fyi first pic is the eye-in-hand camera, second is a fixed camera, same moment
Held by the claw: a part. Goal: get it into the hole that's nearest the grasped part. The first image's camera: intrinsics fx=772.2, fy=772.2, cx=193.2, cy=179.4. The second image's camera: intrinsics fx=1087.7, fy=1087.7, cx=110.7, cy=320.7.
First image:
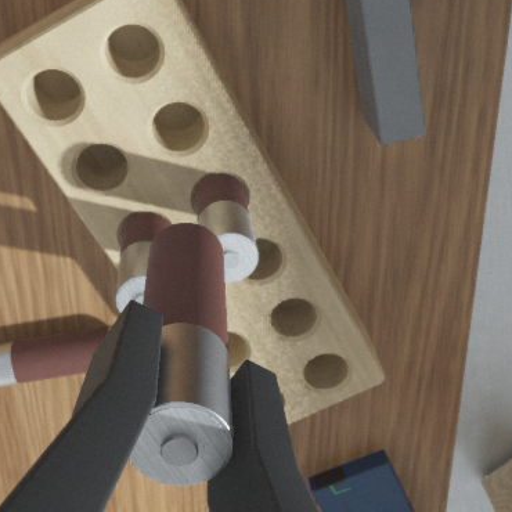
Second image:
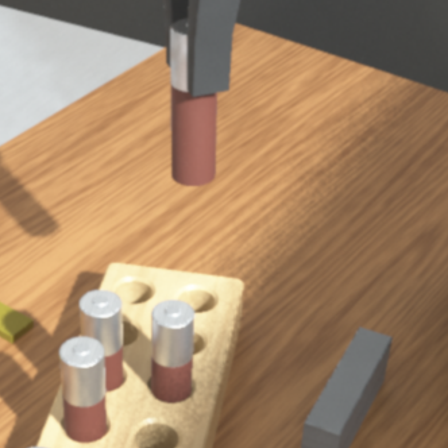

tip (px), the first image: x=186, y=255
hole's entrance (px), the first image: x=178, y=128
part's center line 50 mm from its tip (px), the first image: x=181, y=388
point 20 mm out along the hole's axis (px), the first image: x=179, y=151
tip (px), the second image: x=193, y=175
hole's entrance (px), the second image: x=184, y=340
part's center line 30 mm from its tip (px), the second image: x=193, y=110
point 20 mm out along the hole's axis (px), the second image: x=185, y=307
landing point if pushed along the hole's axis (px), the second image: x=187, y=338
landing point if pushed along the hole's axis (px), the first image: x=178, y=122
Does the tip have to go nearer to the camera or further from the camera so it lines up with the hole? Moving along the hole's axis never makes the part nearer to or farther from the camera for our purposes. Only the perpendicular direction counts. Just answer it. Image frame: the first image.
further
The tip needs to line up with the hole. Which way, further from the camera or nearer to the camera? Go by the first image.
further
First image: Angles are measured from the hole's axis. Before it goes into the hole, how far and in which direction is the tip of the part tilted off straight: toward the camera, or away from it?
2° away from the camera
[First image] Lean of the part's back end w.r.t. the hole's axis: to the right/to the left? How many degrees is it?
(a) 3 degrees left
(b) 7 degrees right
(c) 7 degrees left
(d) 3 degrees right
a
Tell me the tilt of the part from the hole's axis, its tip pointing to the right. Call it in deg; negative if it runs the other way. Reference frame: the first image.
3
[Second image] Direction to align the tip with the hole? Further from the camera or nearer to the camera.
nearer
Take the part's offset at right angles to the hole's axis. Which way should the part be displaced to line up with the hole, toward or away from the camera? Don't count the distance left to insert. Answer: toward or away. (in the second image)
toward
